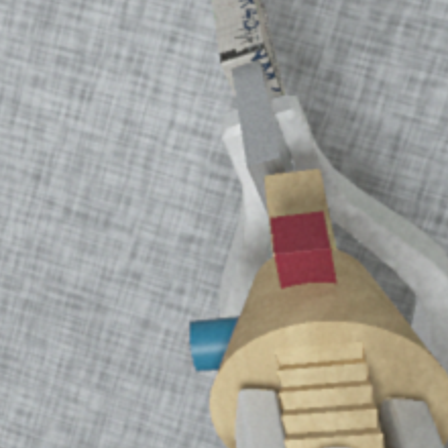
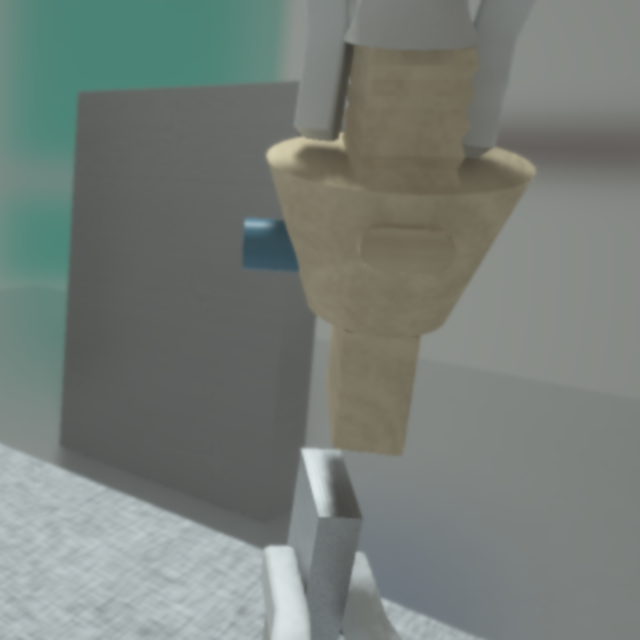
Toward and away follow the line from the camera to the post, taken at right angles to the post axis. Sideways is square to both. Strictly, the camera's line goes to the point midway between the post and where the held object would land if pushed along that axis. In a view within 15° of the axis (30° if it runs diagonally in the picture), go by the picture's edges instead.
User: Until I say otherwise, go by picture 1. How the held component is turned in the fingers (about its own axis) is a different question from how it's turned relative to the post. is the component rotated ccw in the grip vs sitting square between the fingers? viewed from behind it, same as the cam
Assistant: yes

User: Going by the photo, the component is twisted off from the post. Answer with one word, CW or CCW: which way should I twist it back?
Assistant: CCW

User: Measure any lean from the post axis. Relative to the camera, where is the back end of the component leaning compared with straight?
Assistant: Toward the camera

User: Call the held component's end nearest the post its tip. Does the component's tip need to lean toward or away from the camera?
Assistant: It needs to lean toward the camera.

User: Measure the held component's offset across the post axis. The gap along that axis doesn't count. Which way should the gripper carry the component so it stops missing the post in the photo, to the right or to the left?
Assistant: It should carry it to the left.

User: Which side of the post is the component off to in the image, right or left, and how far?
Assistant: Right, 4 mm

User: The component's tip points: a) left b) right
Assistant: b

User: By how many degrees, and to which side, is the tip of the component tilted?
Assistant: 2.2° to the right

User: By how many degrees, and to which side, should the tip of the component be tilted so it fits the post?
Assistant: 2.2° to the left

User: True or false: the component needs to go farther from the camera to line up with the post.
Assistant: True

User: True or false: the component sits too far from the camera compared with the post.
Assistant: False

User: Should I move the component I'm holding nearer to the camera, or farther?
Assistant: I should move it farther.
